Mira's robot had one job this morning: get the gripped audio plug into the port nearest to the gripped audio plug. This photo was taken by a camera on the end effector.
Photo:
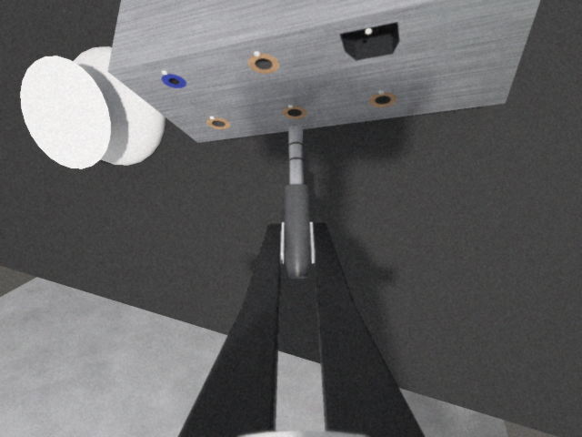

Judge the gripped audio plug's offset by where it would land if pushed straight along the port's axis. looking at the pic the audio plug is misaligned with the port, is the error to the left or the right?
to the right

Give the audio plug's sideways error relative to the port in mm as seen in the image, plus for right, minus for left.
+0.7 mm

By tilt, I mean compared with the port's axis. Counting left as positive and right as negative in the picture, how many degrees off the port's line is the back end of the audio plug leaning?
-3°

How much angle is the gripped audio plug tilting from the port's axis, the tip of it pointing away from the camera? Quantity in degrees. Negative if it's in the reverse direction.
2
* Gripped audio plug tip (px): (295, 127)
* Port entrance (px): (294, 112)
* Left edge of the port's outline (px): (287, 112)
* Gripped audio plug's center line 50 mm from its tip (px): (297, 233)
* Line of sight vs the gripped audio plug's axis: 60°
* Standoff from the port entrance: 7.4 mm
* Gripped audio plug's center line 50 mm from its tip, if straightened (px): (291, 233)
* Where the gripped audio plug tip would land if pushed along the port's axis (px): (296, 112)
